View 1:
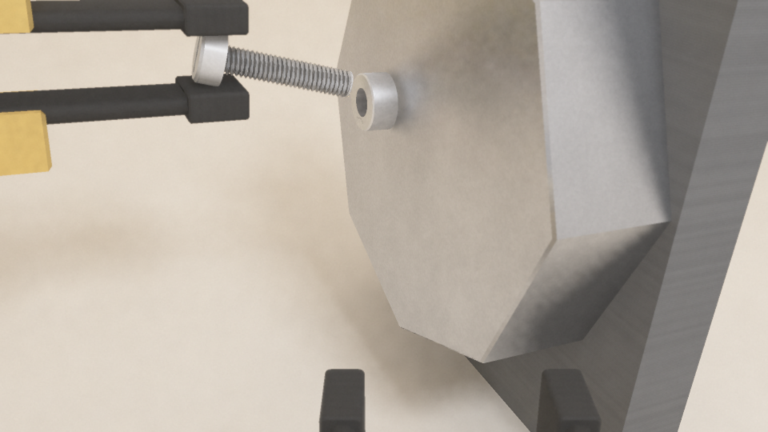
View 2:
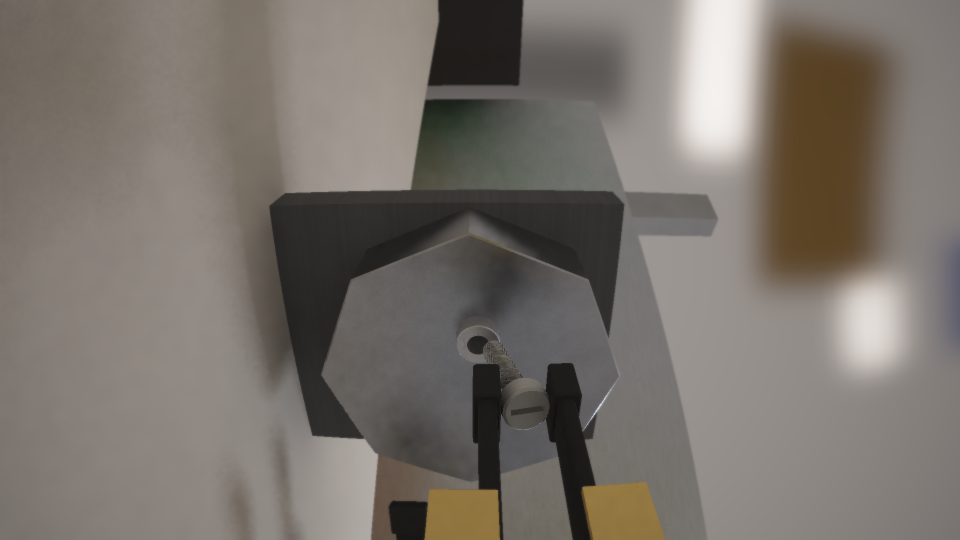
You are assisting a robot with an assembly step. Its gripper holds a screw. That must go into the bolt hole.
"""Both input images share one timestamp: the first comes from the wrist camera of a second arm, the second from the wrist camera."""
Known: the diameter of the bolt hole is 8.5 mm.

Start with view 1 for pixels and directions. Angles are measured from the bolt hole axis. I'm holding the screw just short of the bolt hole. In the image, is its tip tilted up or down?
Down

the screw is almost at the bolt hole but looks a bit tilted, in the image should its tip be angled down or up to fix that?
its tip should be angled up.

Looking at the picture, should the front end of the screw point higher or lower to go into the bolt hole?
higher

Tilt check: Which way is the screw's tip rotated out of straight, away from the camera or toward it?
The tip is rotated 2.8° toward the camera.

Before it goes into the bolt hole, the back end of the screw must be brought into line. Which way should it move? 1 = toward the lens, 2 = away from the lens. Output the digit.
1

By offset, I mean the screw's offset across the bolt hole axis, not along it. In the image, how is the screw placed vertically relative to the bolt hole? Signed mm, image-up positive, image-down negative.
+5.3 mm

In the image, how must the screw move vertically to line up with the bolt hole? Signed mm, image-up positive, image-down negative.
-5.3 mm

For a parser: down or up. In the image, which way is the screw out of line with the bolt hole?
up

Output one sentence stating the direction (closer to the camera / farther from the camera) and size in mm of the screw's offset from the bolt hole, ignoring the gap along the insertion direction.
The screw is 1.1 mm closer to the camera.
